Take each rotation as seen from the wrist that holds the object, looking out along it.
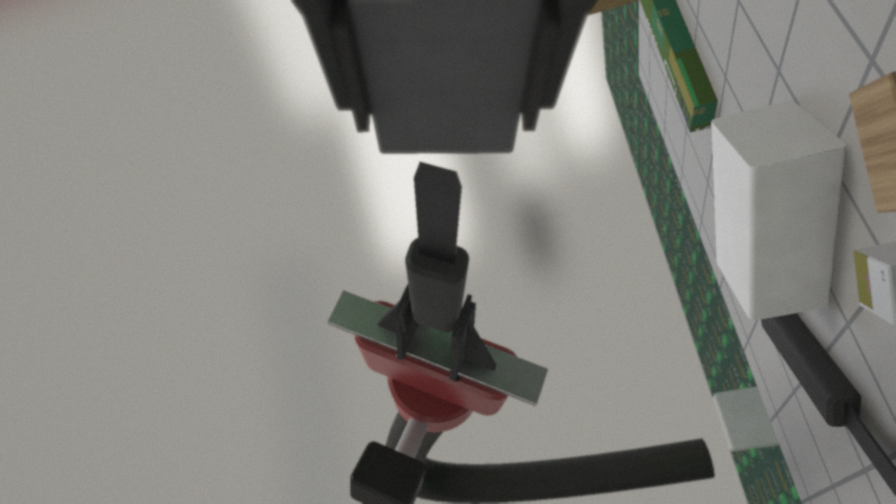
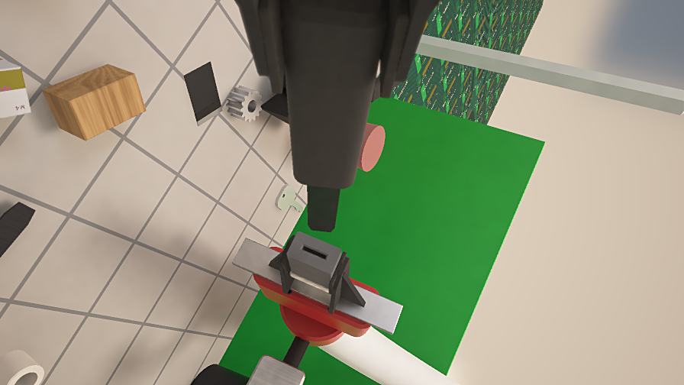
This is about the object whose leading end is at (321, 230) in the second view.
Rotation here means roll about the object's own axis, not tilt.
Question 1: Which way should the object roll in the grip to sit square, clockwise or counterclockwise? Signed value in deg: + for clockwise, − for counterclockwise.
-4
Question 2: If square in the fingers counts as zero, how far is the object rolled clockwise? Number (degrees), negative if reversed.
4
